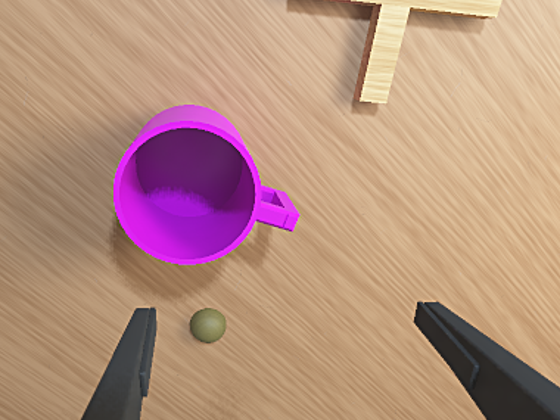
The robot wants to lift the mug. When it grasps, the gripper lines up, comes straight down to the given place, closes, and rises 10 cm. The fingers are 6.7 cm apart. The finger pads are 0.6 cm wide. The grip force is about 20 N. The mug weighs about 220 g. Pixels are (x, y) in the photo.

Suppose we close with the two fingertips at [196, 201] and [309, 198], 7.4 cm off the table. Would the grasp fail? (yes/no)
no
